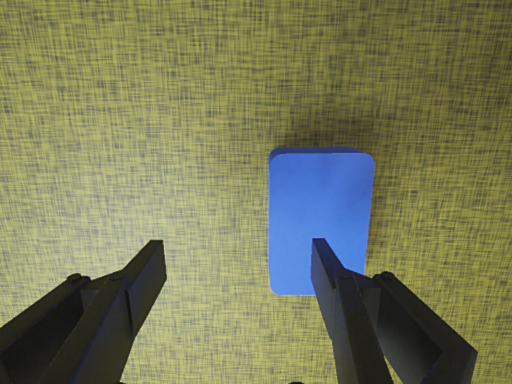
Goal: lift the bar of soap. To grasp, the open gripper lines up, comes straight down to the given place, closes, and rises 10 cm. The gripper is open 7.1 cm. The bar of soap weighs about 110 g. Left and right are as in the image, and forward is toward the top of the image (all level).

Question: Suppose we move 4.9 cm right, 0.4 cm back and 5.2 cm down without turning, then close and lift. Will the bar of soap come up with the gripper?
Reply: Yes.
